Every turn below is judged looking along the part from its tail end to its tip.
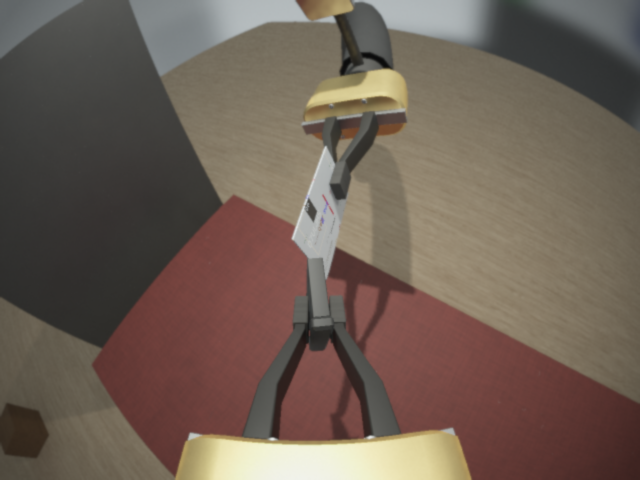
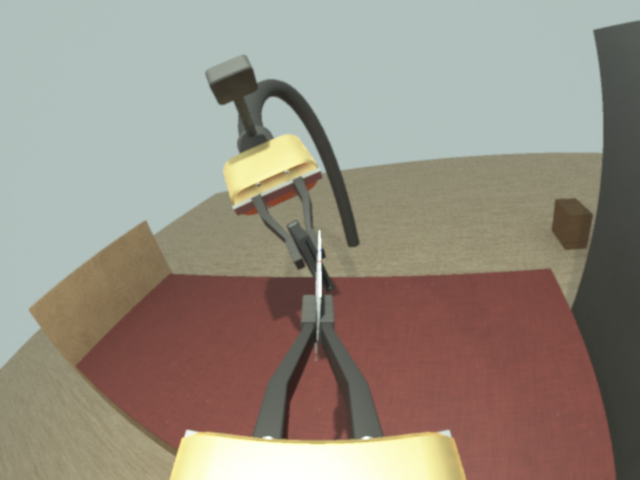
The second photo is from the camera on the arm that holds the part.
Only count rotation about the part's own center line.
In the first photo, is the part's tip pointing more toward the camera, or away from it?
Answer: toward

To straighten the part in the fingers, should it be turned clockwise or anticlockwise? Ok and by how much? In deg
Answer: anticlockwise, 3°
